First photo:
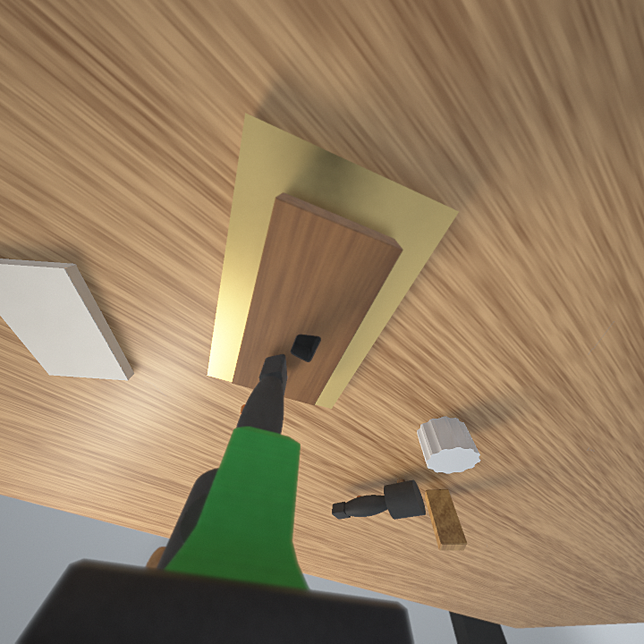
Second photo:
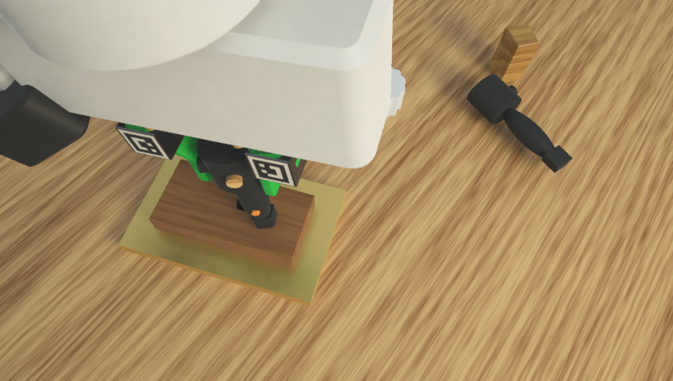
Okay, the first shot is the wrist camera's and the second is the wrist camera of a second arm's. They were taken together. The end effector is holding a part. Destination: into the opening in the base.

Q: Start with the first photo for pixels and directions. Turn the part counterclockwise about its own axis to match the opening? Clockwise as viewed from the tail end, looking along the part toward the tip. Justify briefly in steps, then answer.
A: Across its tip, its midline runs from [267, 366] to [286, 366]
Matched to the opening, that would run from [267, 363] to [285, 369]
So it's rolled about 21° counterclockwise
So: No
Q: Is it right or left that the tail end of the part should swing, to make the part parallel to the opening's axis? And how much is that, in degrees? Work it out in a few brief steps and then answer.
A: Tip at [276, 366]
20 mm back along its center line: [266, 403]
If it were straight, that would be at [265, 408]
The difference has a component of 0.6 px right
At about 2.97 px/mm, that's 0.6 / 2.97 = 0.2 mm
Its tail end leans asin(0.2 / 20) = 1° that way, so its tip points left
So: Left, 1 degree
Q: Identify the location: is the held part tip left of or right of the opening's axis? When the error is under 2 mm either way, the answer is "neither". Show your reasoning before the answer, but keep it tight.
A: Tip at [276, 366], opening at [304, 347]
Gap along the axis ≈ 1.4 mm
Pushed straight in, it lands at [277, 364]
Its miss has a component of 23.3 px left
Scale that way ≈ 2.48 px/mm
Offset = 23.3 / 2.48 = 9.4 mm
So: Left
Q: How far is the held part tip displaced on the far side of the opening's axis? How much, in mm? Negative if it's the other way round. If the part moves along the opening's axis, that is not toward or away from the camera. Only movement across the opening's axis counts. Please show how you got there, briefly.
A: The first photo: tip at [276, 366], opening at [304, 347]
The second photo: tip at [265, 221], opening at [248, 203]
Let g be the gap along the axis, d the offset away from the first photo's camera, and s the offset to the right in the first photo
s ≈ -9.4 mm
In the first photo it looks 9.4 mm out along the axis: 0.65 g + 0.76 d + 0.06 s = 9.4
In the second photo it looks -11.7 mm out along the axis: 0.47 g - 0.42 d + 0.78 s = -11.7
Solving: g = 1.4 mm, d = 11.9 mm
So: 11.9
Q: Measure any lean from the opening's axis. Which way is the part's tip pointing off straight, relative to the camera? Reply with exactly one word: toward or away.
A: away
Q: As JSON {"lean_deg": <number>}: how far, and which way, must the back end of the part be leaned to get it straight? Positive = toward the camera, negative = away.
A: {"lean_deg": -7}
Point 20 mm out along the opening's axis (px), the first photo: [298, 387]
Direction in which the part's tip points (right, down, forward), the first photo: [0.00, -0.46, 0.89]
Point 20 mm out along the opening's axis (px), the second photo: [243, 186]
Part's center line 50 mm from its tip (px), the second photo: [241, 171]
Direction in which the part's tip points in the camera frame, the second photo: [0.08, 0.50, 0.86]
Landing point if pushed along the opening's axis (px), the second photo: [265, 222]
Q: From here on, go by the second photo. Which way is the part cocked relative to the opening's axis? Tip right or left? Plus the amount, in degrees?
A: Right, 6 degrees
